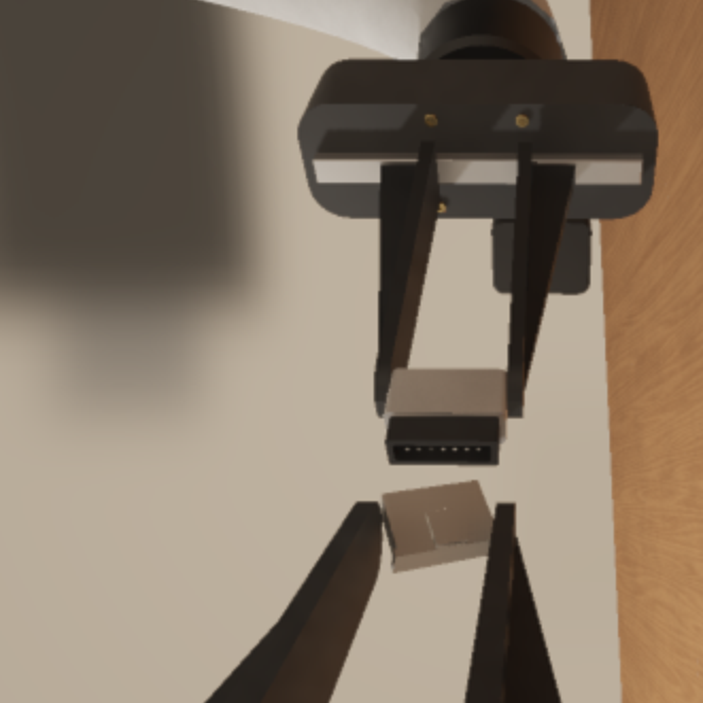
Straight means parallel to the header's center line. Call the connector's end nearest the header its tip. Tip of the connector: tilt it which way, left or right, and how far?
21° to the right
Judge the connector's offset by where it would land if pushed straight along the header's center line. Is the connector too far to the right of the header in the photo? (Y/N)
N
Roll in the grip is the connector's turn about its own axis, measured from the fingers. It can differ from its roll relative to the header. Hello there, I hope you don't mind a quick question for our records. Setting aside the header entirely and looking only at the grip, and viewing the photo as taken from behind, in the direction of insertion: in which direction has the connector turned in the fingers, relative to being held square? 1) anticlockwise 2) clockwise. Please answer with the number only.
2
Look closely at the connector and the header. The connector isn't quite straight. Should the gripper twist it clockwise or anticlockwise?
anticlockwise
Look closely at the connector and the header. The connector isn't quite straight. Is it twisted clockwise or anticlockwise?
clockwise
